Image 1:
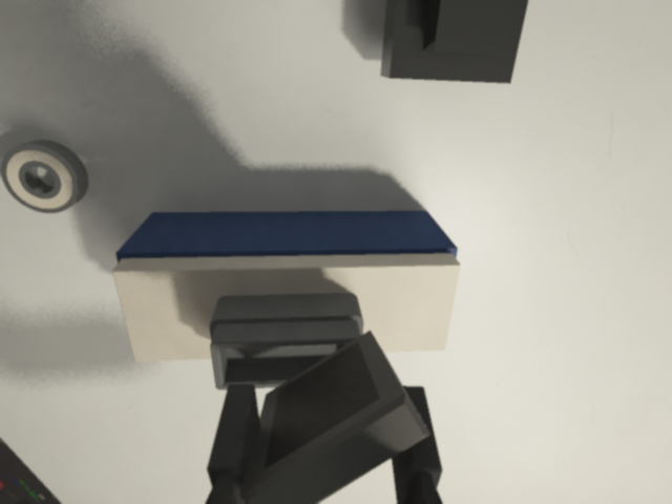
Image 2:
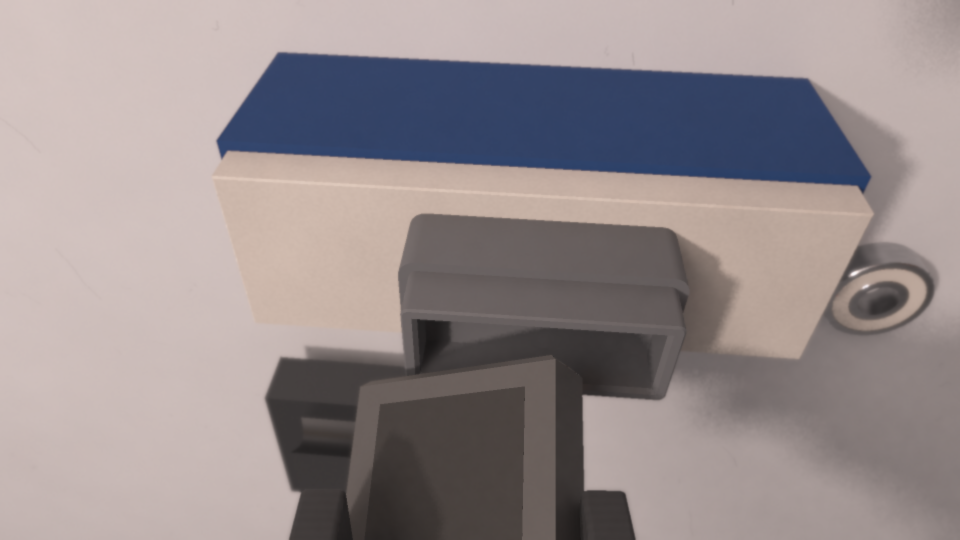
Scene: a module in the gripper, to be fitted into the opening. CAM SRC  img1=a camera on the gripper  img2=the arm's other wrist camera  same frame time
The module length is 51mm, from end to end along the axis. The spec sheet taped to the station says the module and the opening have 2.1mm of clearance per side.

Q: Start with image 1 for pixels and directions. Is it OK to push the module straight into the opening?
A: No. Swing the module's rear end 22° away from the camera, pivoting on its leading end. Roll it 31° clockwise, as seen from its rear end. Shift the module 12.6 mm left. Then slide it straight in.
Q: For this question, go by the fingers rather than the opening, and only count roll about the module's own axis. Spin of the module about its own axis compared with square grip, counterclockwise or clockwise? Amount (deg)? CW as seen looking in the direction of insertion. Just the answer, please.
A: Counterclockwise, 32°
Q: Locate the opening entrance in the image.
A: (287, 365)
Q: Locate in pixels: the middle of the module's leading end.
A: (326, 373)
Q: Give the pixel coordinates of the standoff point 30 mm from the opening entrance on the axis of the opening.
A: (285, 442)
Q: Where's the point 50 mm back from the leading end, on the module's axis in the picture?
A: (336, 465)
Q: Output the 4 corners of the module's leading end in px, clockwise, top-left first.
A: (271, 393), (368, 333), (380, 354), (284, 413)
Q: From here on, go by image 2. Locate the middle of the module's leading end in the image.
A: (466, 375)
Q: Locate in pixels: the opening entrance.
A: (538, 358)
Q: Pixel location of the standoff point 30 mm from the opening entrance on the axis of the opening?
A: (536, 513)
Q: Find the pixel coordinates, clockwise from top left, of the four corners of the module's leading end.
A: (370, 381), (551, 354), (572, 369), (396, 392)
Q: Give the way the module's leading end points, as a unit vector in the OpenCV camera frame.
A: [0.05, -0.90, 0.44]
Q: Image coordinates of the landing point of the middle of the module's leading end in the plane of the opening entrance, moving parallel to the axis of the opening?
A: (468, 354)
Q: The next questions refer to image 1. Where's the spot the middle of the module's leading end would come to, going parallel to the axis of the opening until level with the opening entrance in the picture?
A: (325, 363)
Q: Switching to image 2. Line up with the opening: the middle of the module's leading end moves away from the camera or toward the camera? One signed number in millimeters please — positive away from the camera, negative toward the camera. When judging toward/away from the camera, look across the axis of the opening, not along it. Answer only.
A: -0.2
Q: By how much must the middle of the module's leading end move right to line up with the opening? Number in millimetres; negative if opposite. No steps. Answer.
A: +12.6
